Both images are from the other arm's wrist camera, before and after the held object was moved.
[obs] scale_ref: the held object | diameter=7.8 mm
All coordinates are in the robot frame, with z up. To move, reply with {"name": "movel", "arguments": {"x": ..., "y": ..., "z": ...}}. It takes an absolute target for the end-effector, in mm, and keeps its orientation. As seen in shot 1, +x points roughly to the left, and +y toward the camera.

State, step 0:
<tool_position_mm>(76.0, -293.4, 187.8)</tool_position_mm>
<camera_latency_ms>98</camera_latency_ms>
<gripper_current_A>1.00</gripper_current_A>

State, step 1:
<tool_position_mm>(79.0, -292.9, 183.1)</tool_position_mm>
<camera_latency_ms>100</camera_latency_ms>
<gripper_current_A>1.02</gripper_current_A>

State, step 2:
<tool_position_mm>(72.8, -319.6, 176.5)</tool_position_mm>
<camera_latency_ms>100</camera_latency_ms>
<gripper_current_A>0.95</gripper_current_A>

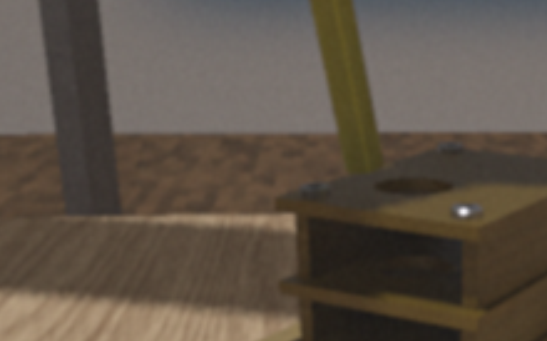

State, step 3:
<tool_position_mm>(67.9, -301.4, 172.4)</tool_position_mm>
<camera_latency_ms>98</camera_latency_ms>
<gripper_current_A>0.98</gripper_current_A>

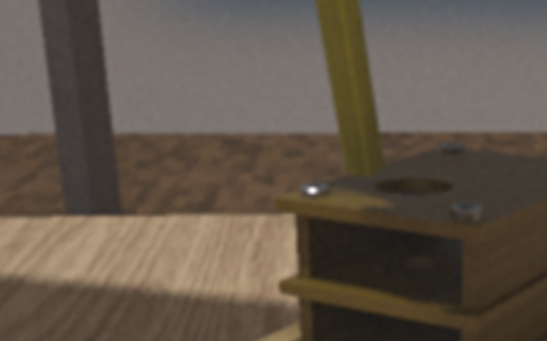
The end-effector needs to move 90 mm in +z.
{"name": "movel", "arguments": {"x": 67.9, "y": -301.4, "z": 262.4}}

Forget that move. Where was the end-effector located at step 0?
(76.0, -293.4, 187.8)
